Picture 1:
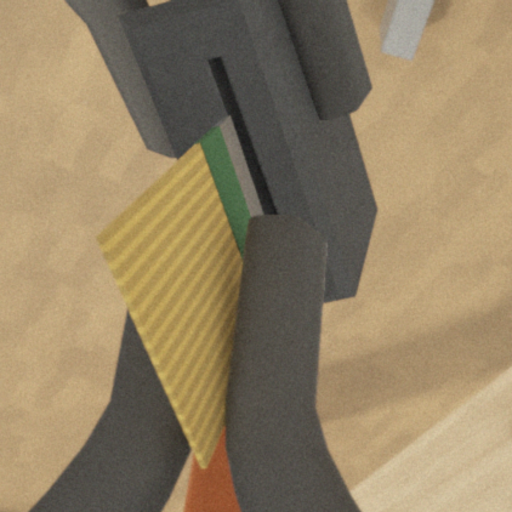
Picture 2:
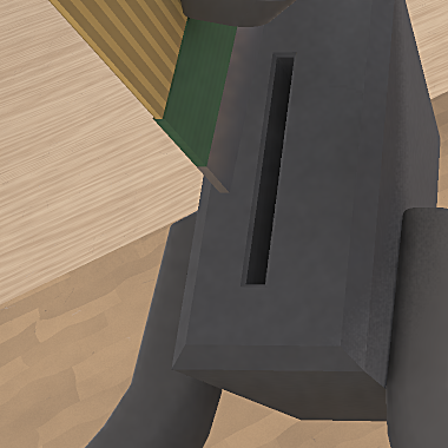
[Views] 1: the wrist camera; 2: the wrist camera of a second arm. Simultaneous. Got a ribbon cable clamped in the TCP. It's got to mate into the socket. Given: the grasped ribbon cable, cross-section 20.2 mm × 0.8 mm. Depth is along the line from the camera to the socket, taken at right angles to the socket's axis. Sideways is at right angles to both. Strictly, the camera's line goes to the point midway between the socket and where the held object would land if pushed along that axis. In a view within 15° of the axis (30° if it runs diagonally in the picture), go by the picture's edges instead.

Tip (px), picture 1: [257, 205]
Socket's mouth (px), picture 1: [247, 151]
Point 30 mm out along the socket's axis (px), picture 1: [150, 258]
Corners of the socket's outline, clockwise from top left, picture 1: [206, 60], [220, 56], [284, 234], [271, 236]
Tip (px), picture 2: [248, 77]
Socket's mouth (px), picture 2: [270, 163]
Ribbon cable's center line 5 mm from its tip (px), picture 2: [223, 35]
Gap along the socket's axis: 5 mm
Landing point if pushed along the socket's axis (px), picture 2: [270, 110]
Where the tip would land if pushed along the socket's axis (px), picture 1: [267, 191]

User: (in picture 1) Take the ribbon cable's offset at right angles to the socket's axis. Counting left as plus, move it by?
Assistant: 2 mm

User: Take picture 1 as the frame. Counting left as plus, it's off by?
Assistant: -2 mm

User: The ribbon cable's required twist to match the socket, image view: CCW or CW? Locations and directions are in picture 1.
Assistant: CCW

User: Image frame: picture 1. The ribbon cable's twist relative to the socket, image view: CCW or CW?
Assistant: CW

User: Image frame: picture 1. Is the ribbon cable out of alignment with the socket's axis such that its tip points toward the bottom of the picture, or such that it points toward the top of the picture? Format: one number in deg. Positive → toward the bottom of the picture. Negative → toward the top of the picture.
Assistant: -2

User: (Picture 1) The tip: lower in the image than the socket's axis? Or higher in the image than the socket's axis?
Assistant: Lower

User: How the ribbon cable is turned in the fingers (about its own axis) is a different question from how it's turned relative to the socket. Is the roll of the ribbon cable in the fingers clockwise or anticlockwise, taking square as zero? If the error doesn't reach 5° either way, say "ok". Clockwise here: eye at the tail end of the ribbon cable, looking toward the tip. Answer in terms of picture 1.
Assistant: Anticlockwise
